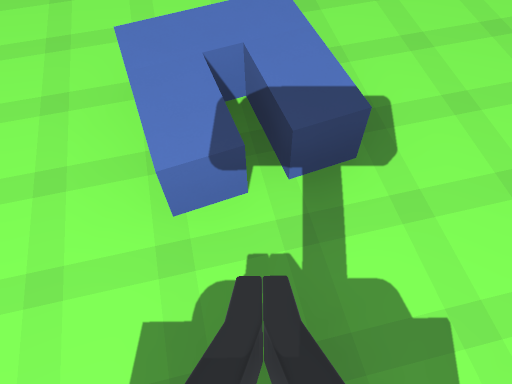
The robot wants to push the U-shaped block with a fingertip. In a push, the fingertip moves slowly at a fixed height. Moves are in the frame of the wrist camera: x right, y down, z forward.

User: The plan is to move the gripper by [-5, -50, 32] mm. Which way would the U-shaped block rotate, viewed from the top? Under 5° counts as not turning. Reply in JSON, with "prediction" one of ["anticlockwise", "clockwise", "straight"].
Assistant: {"prediction": "straight"}

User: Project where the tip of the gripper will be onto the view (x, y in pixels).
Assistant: [247, 141]
